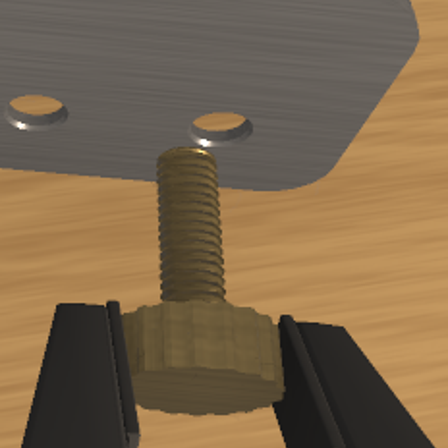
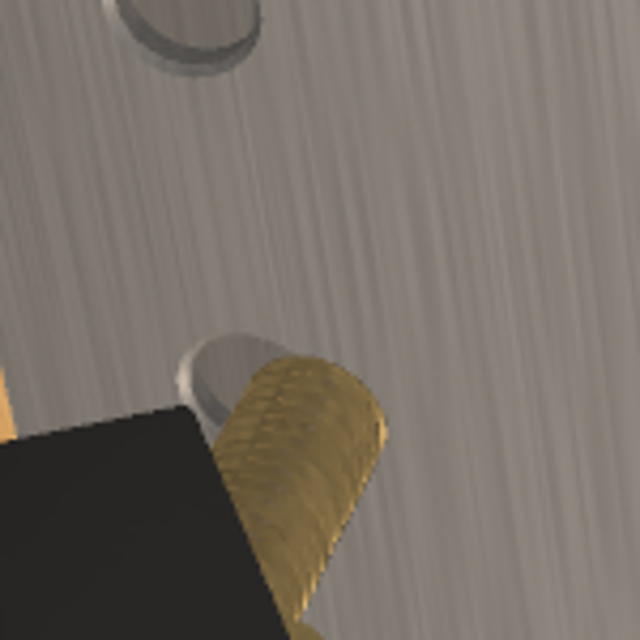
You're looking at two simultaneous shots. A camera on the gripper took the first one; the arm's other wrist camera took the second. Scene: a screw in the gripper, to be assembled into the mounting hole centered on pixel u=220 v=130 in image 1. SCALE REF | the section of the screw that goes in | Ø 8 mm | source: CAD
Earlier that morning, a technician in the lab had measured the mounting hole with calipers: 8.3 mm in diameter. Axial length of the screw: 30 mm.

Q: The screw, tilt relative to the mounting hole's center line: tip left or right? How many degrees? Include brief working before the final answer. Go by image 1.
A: Tip at (186, 159)
20 mm back along its center line: (193, 308)
If it were straight, that would be at (196, 306)
The difference has a component of 3.3 px left
At about 8.47 px/mm, that's 3.3 / 8.47 = 0.4 mm
Its rear end leans asin(0.4 / 20) = 1° that way, so its tip points right
Answer: 1° right

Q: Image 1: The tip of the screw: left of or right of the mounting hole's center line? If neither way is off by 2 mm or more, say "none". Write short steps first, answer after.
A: Tip at (186, 159), mounting hole at (220, 130)
Gap along the axis ≈ 10.3 mm
Pushed straight in, it lands at (181, 94)
Its miss has a component of 35.5 px left
Scale that way ≈ 7.15 px/mm
Offset = 35.5 / 7.15 = 5.0 mm
Answer: left

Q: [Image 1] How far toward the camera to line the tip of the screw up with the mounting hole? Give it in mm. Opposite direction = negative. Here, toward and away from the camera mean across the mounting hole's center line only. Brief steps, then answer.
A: Image 1: tip at (186, 159), mounting hole at (220, 130)
Image 2: tip at (318, 412), mounting hole at (252, 396)
Let g be the gap along the axis, d the offset away from image 1's camera, and s the offset to the right in image 1
s ≈ -5.0 mm
In image 1 it looks 3.6 mm out along the axis: 0.85 g + 0.52 d + 0.01 s = 3.6
In image 2 it looks 3.4 mm across the axis (right is positive): -0.71 d + 0.71 s = 3.4
Solving: g = 10.3 mm, d = -9.8 mm
Answer: -9.8

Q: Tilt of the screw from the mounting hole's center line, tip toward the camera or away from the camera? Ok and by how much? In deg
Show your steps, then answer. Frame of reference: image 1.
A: If it were straight, the screw would be seen about 60° from end-on
It's seen about 62° from end-on
Its rear end leans 62 - 60 = 2° away from the camera, so its tip points toward the camera
Answer: 2° toward
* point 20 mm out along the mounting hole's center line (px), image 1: (232, 258)
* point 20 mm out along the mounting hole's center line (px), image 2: (143, 614)
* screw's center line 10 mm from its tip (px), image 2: (257, 525)
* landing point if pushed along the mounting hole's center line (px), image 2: (367, 305)

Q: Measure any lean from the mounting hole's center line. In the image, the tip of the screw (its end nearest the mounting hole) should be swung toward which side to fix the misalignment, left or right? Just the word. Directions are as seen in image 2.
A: left

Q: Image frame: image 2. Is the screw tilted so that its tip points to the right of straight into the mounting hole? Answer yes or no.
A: yes
